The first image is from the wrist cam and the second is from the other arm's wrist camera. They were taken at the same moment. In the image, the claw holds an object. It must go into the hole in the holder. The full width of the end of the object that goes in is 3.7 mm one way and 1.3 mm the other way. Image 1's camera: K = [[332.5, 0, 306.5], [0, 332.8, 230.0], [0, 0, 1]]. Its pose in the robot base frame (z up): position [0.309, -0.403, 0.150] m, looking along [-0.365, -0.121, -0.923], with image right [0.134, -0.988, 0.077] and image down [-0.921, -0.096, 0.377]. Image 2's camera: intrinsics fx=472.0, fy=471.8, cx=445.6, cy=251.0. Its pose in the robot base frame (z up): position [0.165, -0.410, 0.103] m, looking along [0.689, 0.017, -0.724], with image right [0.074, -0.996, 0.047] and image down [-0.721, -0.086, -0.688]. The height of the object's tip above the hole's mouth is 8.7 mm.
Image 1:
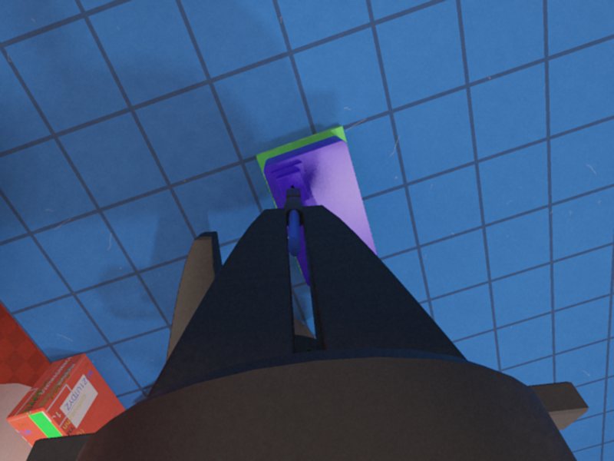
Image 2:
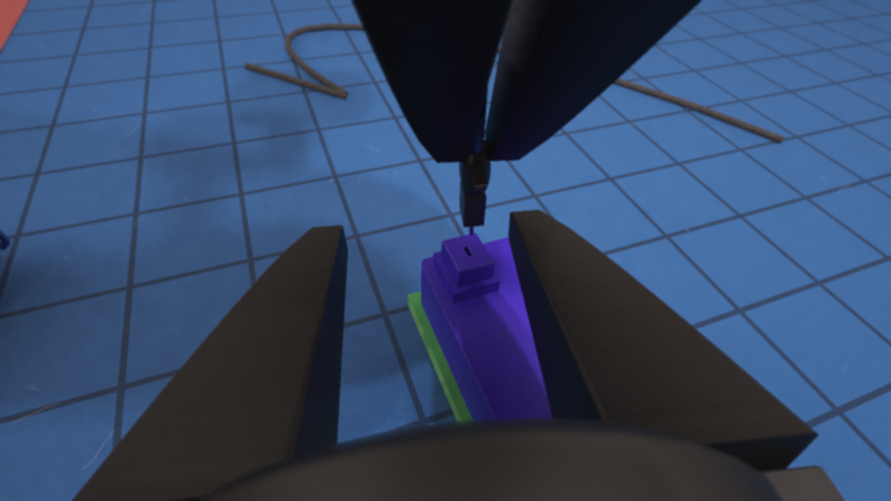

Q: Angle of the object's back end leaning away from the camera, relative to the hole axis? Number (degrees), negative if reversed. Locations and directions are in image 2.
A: -1.0

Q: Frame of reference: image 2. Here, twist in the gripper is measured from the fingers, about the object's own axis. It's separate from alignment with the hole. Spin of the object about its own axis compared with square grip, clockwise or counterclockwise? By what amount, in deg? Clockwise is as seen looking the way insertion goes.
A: Unclear from this view: somewhere between 17.0° clockwise and 11.0° counterclockwise. I'd look again from closer, or from another side.

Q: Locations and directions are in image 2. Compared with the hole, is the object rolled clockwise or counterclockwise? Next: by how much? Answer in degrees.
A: Unclear from this view: probably between 31.0° clockwise and 3.0° clockwise. A closer look or another angle would help.

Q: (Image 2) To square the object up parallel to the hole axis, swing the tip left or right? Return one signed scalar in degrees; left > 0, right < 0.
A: 2.1

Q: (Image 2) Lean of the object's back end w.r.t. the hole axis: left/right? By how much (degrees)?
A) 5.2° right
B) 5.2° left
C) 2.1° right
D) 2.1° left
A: D

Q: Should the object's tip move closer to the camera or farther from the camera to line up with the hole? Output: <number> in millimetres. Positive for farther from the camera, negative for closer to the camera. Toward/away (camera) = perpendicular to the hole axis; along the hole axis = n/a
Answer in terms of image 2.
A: -0.1
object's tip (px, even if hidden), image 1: [294, 194]
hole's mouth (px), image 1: [293, 189]
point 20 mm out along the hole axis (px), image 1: [295, 202]
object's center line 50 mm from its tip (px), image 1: [294, 240]
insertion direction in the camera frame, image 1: [-0.08, -0.38, 0.92]
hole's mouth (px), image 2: [467, 251]
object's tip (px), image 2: [470, 231]
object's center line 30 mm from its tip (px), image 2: [475, 147]
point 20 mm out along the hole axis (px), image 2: [473, 202]
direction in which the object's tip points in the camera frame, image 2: [-0.01, 0.68, 0.73]
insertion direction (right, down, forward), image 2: [-0.05, 0.69, 0.72]
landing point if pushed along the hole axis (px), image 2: [468, 250]
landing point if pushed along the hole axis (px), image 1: [293, 189]
